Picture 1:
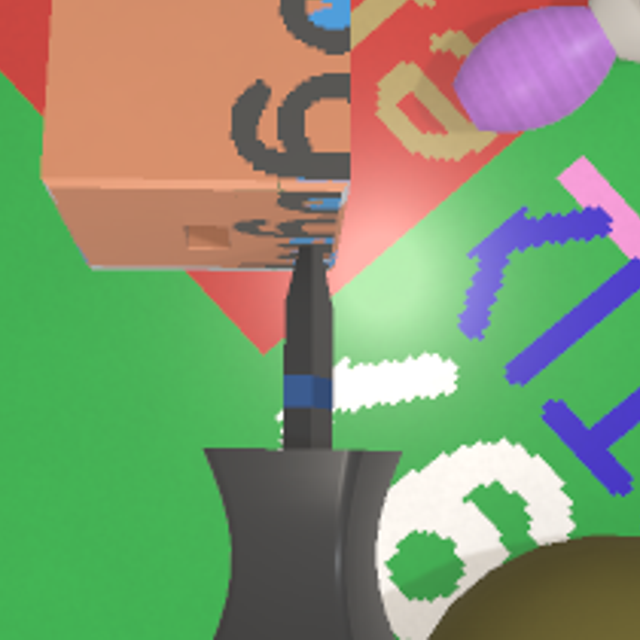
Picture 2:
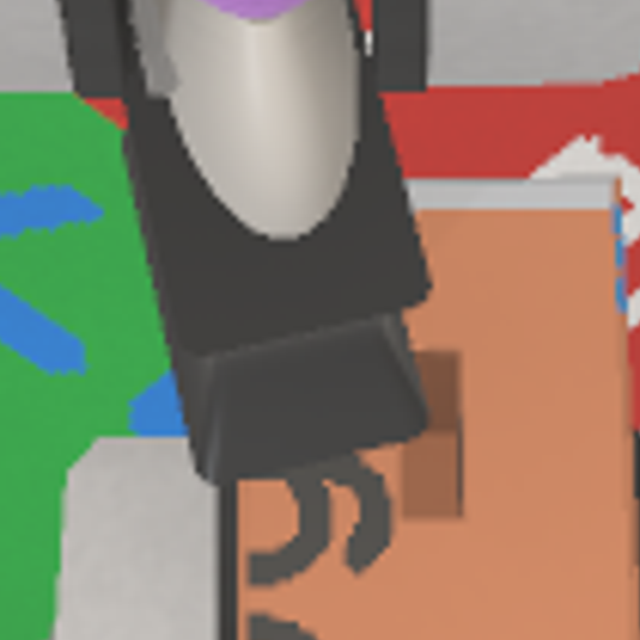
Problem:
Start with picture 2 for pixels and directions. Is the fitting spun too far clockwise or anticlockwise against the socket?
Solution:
anticlockwise

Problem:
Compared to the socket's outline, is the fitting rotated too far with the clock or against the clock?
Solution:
against

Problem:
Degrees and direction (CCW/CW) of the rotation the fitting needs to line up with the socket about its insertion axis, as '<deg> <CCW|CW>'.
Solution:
13 CW

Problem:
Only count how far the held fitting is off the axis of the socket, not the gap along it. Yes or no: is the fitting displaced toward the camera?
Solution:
No

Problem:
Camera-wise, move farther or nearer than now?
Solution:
Nearer

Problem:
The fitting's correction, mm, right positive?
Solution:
6 mm

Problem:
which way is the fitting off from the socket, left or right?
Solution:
left

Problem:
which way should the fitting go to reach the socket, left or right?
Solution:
right

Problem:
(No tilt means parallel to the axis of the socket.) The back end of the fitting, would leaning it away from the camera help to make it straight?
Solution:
No
